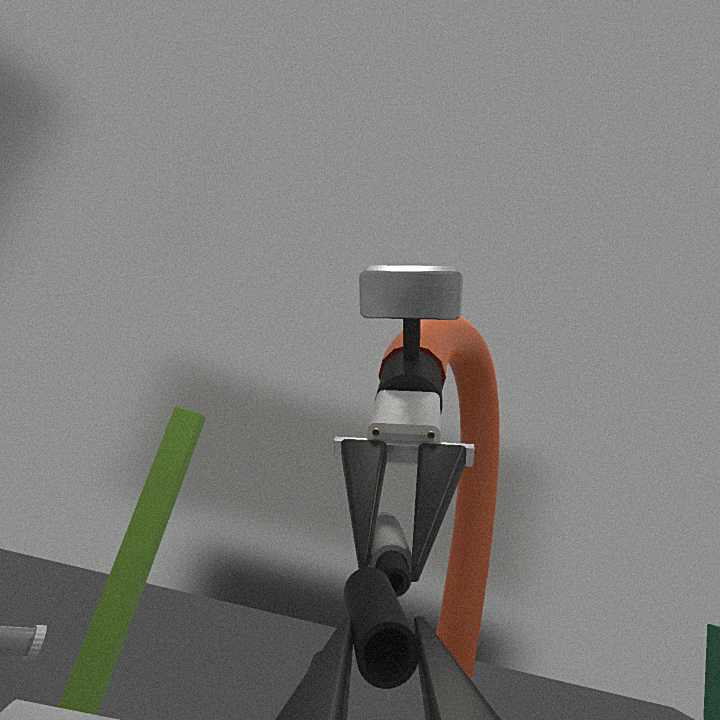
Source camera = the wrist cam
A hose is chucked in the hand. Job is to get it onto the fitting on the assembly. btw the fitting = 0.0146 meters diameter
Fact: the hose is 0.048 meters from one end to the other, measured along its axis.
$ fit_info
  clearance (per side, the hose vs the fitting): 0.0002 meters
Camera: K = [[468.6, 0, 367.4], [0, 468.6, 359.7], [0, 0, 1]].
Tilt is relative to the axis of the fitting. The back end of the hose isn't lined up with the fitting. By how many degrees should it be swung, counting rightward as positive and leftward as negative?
-6°
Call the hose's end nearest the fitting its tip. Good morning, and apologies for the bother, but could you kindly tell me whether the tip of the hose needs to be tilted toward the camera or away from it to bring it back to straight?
Away
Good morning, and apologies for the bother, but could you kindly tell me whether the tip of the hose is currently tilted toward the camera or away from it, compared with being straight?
Toward
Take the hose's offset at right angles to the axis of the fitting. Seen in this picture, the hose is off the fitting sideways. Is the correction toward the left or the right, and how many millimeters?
Toward the right, 11 mm
